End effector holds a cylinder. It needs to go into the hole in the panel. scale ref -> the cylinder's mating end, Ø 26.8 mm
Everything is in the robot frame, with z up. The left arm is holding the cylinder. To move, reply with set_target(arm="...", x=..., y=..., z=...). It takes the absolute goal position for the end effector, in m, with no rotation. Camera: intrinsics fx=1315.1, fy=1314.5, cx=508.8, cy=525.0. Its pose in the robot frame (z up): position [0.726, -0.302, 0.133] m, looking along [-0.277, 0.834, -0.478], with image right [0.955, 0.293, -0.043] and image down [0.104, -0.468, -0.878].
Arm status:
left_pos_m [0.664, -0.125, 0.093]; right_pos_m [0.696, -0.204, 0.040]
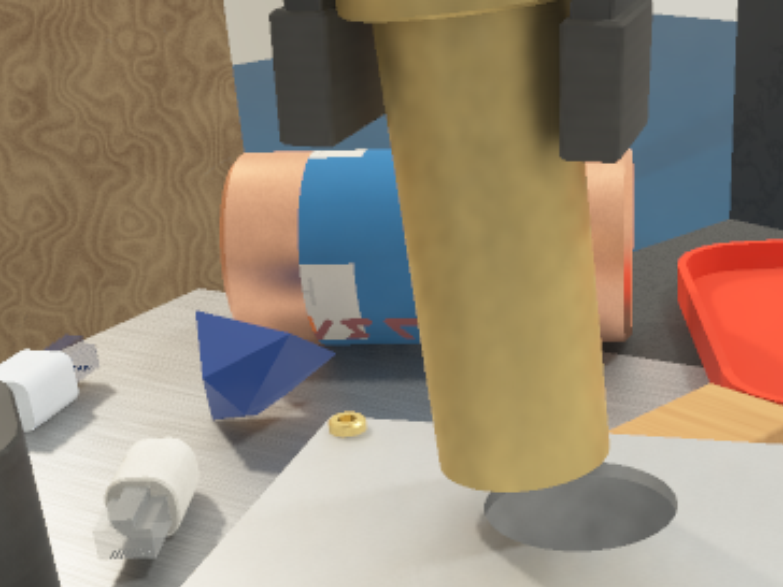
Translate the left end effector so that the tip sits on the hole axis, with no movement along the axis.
set_target(arm="left", x=0.673, y=-0.124, z=0.093)
